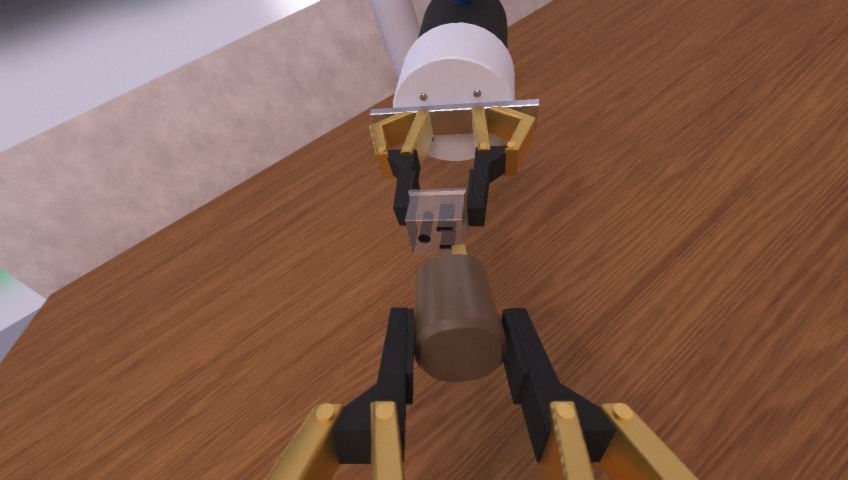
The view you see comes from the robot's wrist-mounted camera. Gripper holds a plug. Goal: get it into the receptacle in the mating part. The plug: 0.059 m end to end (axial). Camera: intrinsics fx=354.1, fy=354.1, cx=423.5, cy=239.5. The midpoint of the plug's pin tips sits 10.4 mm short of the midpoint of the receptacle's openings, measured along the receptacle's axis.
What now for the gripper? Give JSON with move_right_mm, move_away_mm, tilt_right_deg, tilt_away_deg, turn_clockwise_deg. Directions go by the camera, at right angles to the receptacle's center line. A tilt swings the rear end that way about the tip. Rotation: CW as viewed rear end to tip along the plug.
{"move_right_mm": -7.3, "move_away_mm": -1.5, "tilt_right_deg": -7, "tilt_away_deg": 14, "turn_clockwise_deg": 0}
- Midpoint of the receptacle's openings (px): (435, 238)
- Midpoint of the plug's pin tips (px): (448, 257)
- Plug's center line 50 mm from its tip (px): (458, 336)
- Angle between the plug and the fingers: 0°
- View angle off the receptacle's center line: 45°
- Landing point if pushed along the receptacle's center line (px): (450, 242)
